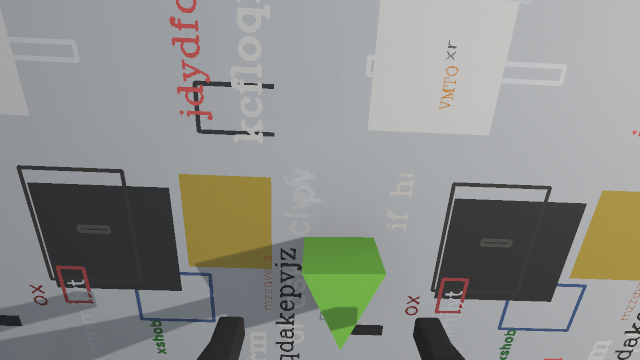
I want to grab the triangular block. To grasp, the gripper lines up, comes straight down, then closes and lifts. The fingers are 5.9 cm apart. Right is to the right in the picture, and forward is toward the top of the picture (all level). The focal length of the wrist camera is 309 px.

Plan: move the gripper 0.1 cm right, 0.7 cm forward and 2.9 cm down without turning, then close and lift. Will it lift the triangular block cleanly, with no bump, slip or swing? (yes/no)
yes

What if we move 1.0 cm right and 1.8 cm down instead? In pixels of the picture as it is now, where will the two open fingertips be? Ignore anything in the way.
[278, 291] and [424, 292]

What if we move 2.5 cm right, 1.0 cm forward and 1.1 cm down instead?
[316, 280] and [473, 281]

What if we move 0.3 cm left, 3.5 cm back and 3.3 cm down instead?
[259, 328] and [380, 329]
